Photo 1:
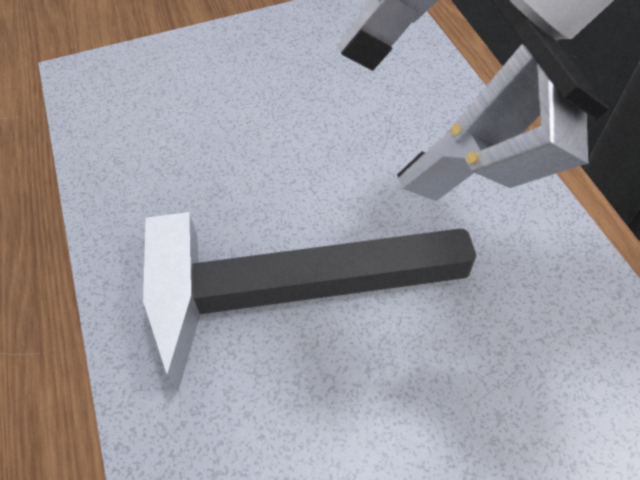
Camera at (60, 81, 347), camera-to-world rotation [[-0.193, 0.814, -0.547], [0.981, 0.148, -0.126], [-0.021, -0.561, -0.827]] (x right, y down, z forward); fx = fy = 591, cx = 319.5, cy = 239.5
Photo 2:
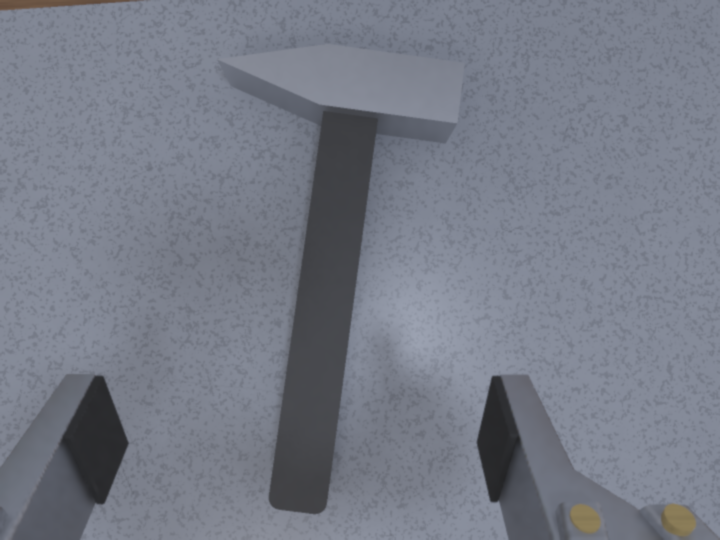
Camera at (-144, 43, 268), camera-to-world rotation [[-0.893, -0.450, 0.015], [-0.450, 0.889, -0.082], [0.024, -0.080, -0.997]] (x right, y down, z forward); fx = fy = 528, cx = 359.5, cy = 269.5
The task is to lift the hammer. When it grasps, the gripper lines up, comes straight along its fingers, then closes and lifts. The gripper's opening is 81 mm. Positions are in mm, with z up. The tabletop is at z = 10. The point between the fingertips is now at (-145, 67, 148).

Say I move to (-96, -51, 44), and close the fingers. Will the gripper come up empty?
Yes

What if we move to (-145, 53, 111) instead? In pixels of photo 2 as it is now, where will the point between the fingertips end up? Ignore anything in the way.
(333, 344)

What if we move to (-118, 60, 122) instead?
(231, 325)

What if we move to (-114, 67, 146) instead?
(180, 346)

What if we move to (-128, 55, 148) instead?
(259, 328)

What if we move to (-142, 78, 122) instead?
(279, 424)

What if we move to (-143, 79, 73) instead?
(299, 400)

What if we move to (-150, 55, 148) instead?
(345, 374)
